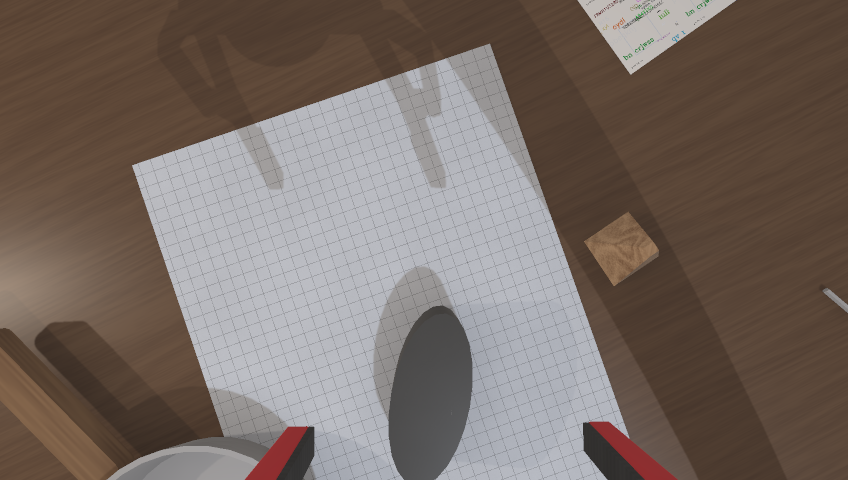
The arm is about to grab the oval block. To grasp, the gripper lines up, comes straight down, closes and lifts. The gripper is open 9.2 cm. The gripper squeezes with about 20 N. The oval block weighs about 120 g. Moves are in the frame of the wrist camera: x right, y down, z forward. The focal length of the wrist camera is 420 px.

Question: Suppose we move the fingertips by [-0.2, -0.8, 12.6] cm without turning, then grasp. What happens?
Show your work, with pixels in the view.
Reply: Open fingertips: [362, 334] and [505, 332]
Their height above the table: 1.5 cm
Way in: clear.
The fingers overlap it by 2.0 cm from their tips.
Width at the pads: 3.7 cm
Once gripped, the pads press on it about 20° from head-on.
Weight: about 120 g
Center of mass: [429, 389], 3.5 cm horizontally from the middle of where it's gripped
The pads can hold that.
Answer: It's held firmly, and lifts cleanly.
